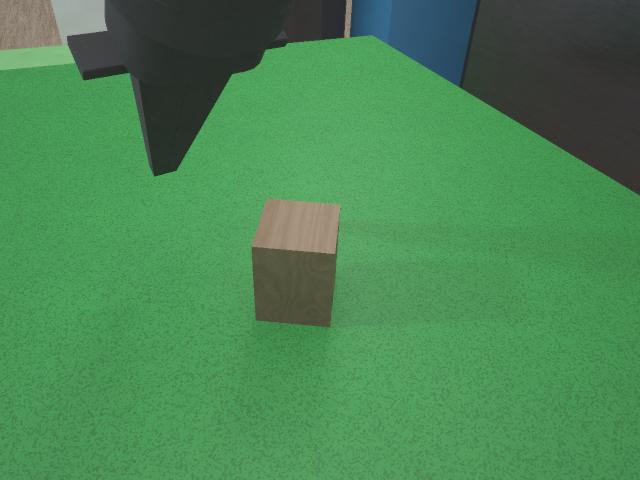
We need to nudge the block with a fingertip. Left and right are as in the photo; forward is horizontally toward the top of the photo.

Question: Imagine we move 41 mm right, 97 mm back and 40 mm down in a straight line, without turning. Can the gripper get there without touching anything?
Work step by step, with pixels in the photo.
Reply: Path of the gripper's tip: [162, 169] to [207, 328]
Height above the table: 54 mm to 13 mm
Nothing is in the way.
Answer: Yes
